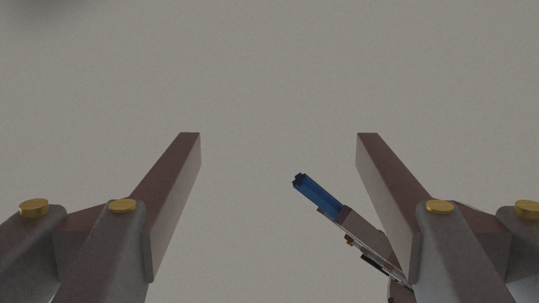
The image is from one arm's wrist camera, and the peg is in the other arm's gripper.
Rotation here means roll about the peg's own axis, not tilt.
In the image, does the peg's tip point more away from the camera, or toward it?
Toward
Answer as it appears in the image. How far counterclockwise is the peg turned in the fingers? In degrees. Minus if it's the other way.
-31
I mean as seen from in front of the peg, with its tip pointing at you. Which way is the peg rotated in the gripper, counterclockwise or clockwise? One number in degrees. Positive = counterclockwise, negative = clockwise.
-31
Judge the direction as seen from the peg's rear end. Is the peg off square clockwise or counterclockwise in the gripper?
Counterclockwise
